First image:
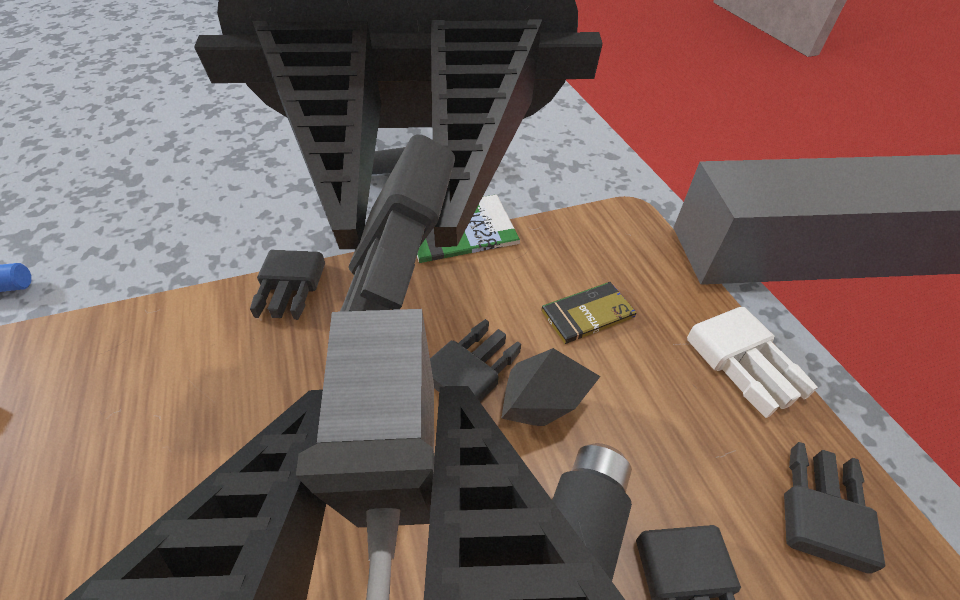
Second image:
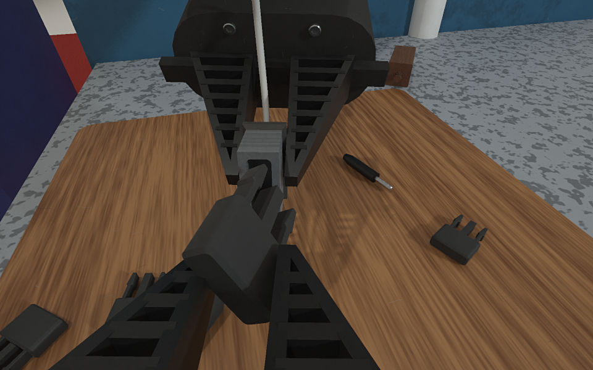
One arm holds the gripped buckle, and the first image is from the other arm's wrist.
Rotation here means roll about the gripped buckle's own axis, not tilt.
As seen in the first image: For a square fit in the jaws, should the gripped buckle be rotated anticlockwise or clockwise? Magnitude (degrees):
anticlockwise, 29°
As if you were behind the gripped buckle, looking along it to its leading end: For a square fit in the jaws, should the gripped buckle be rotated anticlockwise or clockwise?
clockwise
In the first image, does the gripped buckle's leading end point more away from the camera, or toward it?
toward
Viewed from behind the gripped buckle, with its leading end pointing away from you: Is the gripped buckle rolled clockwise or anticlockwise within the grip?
anticlockwise
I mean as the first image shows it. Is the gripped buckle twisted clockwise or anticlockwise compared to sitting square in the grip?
clockwise
